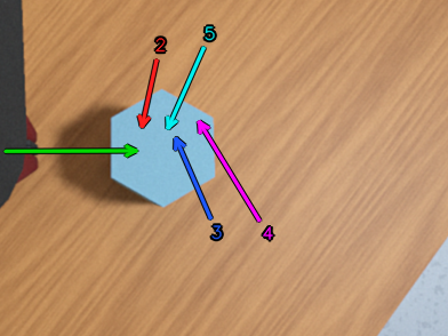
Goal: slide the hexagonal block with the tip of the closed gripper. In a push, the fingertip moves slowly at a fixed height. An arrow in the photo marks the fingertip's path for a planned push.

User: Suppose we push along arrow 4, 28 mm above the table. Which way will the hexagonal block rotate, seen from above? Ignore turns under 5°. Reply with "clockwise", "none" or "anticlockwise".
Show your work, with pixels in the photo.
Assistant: The push goes from [259, 220] to [199, 122].
In the photo, it goes mostly up.
The center of mass is at [158, 152].
The push's line passes right of the center of mass.
Pushing up, right of the center of mass, turns it counterclockwise.
Answer: anticlockwise
